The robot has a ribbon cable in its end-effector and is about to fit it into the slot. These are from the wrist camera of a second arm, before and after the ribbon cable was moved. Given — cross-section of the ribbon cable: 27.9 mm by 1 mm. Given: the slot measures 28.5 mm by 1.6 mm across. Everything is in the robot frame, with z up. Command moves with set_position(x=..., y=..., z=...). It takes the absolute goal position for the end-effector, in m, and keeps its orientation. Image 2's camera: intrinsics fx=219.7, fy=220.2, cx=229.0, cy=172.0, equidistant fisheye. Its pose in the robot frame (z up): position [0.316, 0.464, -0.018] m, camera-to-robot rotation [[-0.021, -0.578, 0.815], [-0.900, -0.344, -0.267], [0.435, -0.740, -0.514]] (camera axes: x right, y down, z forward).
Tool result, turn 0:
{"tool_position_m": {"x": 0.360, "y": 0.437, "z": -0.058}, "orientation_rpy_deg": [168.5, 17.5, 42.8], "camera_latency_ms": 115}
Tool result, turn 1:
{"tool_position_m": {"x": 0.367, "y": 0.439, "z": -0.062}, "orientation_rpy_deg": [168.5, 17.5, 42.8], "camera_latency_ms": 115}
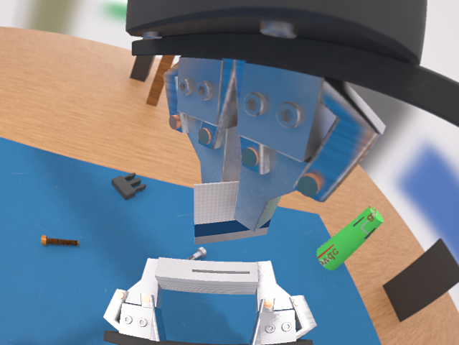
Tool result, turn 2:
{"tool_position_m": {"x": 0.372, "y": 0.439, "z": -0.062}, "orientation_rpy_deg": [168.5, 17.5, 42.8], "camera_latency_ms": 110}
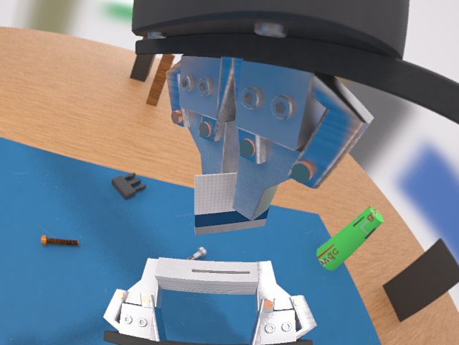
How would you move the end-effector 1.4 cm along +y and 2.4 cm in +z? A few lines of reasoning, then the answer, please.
Now at {"x": 0.372, "y": 0.439, "z": -0.062}
Move by {"x": 0.000, "y": 0.014, "z": 0.024}
x: 0.372 + 0.000 = 0.372
y: 0.439 + 0.014 = 0.453
z: -0.062 + 0.024 = -0.038
So: set_position(x=0.372, y=0.453, z=-0.038)
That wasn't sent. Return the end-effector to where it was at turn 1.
set_position(x=0.367, y=0.439, z=-0.062)
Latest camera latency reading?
110 ms
